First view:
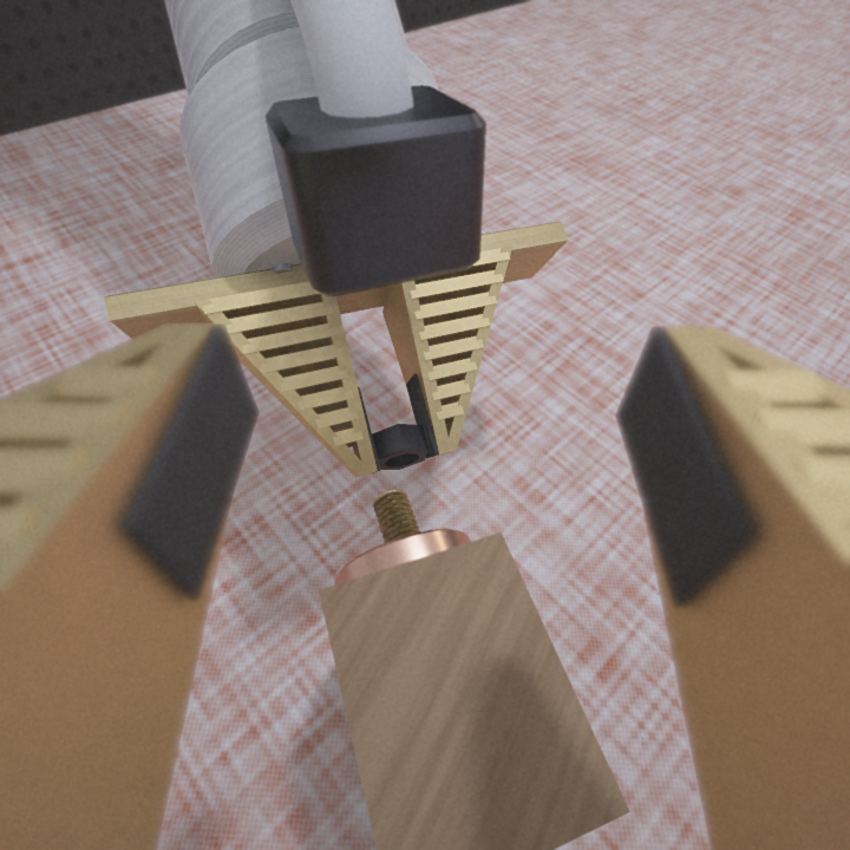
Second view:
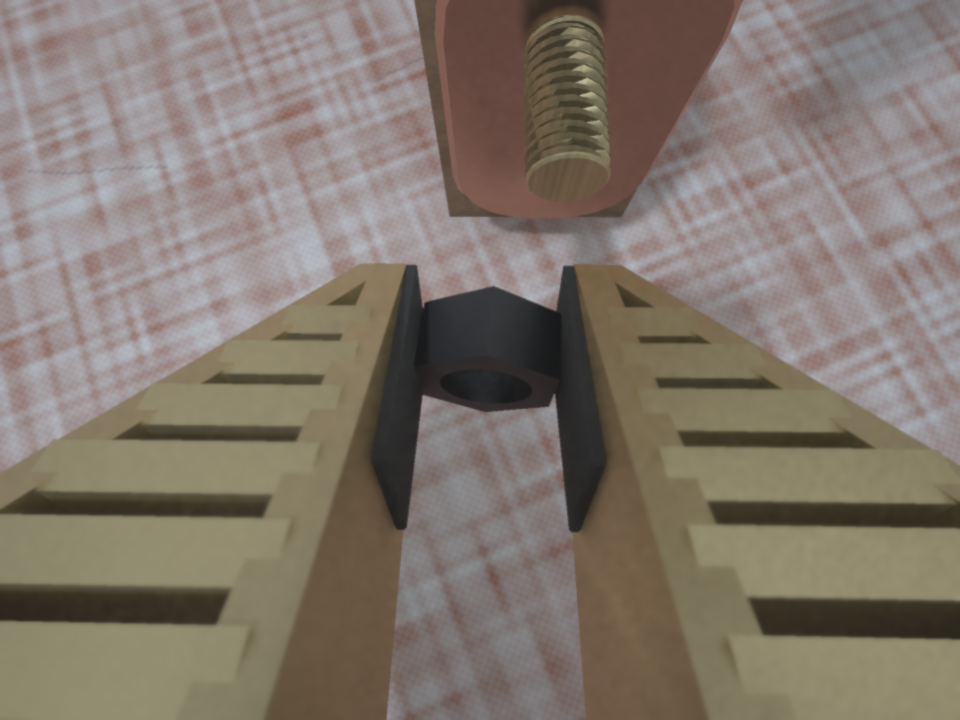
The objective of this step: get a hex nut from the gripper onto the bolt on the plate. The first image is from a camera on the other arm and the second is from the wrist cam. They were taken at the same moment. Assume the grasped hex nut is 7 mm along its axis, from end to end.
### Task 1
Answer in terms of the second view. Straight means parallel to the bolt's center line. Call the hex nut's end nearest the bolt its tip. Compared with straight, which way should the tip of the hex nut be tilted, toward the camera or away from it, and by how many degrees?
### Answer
Toward the camera, 13.4°

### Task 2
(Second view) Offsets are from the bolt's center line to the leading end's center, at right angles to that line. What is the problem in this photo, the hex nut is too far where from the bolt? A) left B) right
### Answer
A

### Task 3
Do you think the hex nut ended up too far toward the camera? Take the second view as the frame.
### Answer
No

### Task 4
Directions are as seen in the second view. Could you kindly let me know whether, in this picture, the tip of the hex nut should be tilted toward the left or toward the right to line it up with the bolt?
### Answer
The tip should be tilted toward the left.
